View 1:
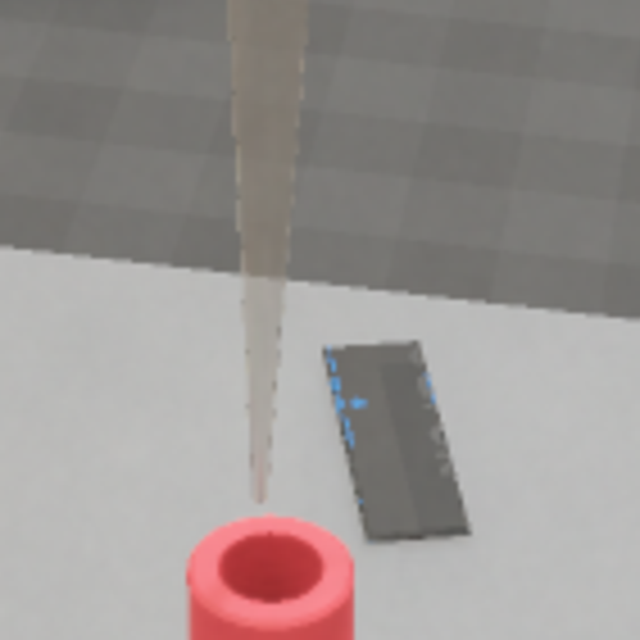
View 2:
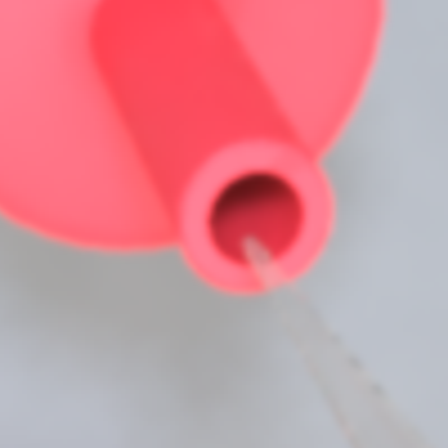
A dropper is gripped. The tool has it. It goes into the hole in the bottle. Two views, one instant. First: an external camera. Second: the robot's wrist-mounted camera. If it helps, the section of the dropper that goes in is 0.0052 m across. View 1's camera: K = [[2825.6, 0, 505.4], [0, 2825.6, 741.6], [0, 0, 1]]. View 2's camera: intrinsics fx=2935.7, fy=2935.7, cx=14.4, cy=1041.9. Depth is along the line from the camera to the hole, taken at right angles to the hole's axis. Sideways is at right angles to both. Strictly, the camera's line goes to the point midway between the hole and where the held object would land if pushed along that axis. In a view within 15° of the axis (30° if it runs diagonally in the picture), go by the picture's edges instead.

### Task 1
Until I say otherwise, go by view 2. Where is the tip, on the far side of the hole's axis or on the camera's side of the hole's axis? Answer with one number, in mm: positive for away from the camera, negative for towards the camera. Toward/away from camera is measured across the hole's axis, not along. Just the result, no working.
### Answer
-0.8
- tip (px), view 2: (249, 243)

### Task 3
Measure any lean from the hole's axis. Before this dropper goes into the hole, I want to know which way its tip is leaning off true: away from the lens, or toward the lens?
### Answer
Toward the lens

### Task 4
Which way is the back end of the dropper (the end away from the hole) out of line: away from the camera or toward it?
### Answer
Away from the camera
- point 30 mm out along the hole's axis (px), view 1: (270, 212)
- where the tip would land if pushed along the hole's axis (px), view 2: (236, 218)
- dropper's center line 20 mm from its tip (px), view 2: (325, 353)
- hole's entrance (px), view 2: (255, 218)
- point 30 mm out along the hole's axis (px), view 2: (338, 372)
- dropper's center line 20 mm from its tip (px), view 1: (263, 278)
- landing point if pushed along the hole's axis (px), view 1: (259, 554)
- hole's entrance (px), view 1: (271, 567)
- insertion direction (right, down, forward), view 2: [-0.12, -0.57, 0.81]
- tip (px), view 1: (259, 497)

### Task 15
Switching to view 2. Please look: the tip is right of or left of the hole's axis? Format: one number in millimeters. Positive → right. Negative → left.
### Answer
-1.3

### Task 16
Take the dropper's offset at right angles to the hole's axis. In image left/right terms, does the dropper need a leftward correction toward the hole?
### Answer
No

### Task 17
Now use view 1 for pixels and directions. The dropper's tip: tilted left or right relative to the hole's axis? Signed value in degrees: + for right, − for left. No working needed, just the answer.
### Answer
-1

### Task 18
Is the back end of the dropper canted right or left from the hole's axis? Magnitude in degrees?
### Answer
1° right
